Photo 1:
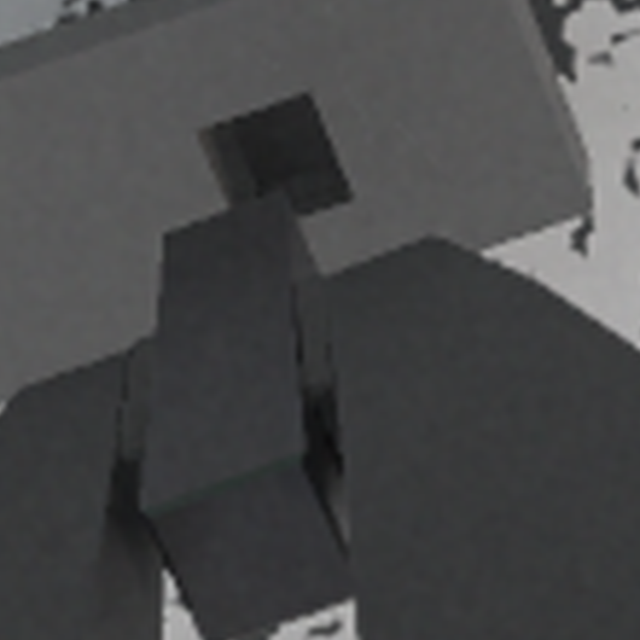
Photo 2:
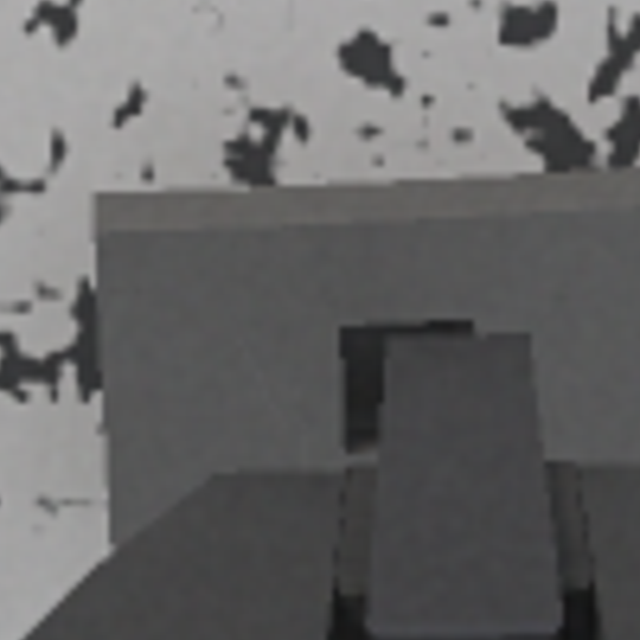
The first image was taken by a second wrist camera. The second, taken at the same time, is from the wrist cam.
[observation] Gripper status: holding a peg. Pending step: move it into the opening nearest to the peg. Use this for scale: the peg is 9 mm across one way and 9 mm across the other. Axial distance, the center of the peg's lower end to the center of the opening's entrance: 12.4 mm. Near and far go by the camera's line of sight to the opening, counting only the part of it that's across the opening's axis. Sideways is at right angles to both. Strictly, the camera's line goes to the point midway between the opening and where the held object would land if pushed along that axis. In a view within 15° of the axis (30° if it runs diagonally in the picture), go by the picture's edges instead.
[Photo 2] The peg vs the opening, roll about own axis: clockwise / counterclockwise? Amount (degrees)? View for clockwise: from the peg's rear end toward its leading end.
0°
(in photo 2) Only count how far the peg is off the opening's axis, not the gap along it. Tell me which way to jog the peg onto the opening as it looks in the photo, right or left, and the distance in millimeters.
Left, 2.7 millimeters
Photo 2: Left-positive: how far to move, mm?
2.7 mm
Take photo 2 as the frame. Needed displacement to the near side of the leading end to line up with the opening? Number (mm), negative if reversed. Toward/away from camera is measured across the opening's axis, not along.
-1.8
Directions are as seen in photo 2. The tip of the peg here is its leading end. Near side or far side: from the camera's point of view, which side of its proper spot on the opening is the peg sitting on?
Near side
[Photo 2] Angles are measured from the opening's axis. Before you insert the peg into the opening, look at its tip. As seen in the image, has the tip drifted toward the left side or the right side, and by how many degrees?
The right side, 7 degrees
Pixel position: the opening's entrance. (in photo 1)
(275, 165)
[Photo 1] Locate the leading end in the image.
(247, 264)
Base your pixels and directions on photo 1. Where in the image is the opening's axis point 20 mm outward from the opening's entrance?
(245, 263)
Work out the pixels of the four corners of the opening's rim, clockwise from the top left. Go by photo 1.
(194, 130), (309, 90), (355, 199), (241, 238)
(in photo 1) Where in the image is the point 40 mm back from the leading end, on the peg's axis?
(253, 492)
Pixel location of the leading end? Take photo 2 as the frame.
(460, 399)
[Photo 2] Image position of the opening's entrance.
(409, 386)
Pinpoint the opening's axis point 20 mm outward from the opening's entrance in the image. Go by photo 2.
(449, 478)
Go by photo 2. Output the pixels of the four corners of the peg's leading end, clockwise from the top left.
(394, 341), (522, 338), (525, 457), (398, 460)
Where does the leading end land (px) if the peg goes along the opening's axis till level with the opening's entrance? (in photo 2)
(434, 348)
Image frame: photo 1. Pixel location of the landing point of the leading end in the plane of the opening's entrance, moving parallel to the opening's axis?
(266, 204)
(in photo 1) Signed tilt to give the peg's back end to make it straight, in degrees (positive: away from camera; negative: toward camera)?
+5°
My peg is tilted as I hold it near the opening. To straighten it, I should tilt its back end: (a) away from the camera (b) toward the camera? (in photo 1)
a
